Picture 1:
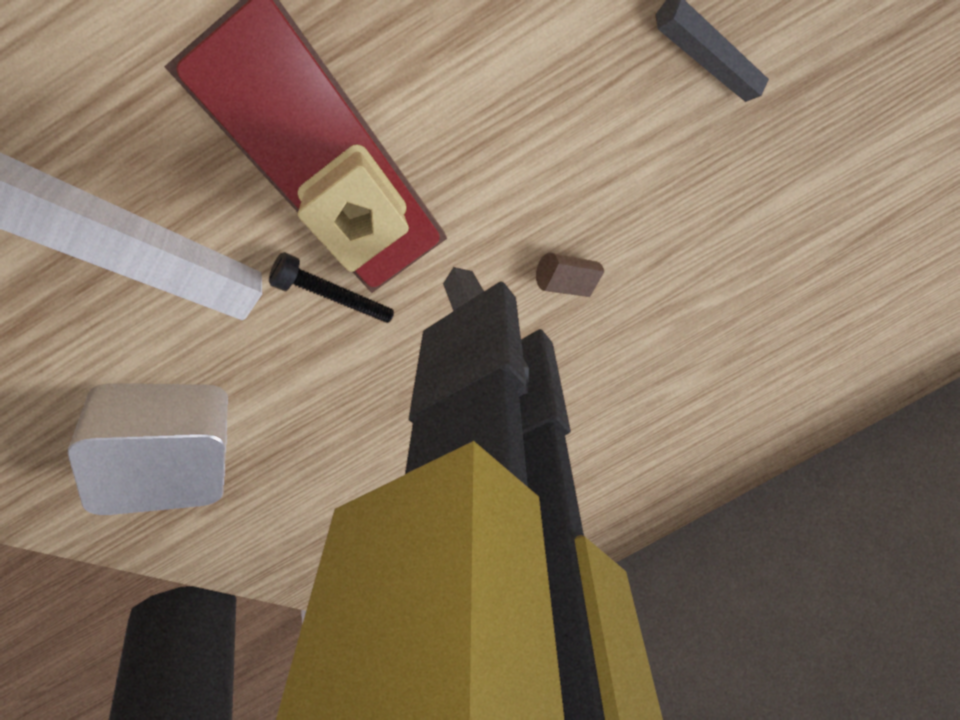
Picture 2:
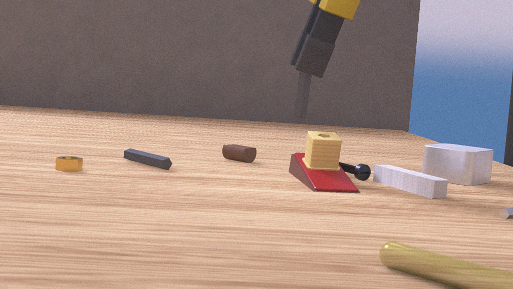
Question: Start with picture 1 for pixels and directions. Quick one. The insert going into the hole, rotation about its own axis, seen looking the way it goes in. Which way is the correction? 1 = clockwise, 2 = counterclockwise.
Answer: 1

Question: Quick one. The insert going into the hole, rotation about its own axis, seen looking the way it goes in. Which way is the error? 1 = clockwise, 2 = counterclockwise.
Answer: 2

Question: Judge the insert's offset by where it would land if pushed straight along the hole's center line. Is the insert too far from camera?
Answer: Yes

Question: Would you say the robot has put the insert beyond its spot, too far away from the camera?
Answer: Yes

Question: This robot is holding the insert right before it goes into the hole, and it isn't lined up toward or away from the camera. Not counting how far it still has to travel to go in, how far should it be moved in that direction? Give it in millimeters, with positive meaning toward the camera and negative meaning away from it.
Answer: +27.5 mm

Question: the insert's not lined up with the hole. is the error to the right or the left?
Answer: to the right

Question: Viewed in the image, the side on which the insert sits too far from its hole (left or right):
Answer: Right

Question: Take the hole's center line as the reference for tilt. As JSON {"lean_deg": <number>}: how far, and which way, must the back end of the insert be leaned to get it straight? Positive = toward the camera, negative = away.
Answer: {"lean_deg": -4}
